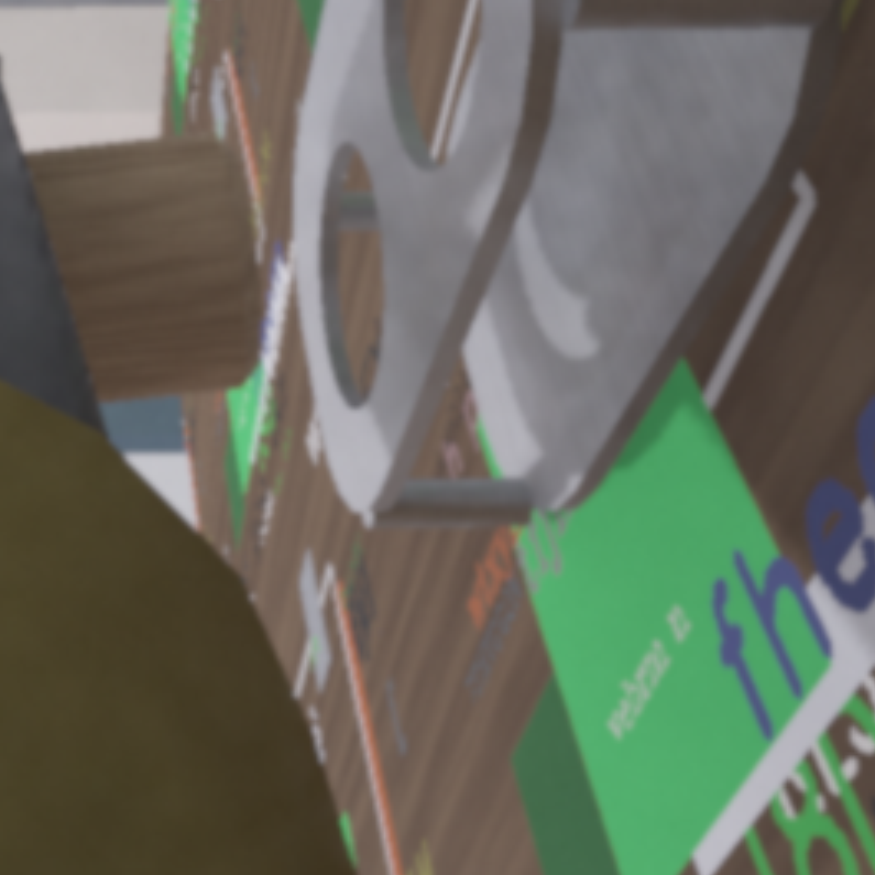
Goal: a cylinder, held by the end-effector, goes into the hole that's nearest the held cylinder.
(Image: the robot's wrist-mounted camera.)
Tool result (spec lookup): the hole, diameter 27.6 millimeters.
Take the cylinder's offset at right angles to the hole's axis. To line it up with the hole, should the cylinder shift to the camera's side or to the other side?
the camera's side
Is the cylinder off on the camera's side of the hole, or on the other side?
the other side
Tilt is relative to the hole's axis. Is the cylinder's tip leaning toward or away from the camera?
It's leaning toward the camera.
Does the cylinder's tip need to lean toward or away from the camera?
It needs to lean away from the camera.
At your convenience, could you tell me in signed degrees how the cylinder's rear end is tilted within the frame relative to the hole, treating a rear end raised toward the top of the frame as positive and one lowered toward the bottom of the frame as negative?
-5°
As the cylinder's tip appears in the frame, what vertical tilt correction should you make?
Tip tilted down
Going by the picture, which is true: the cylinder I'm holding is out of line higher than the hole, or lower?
higher
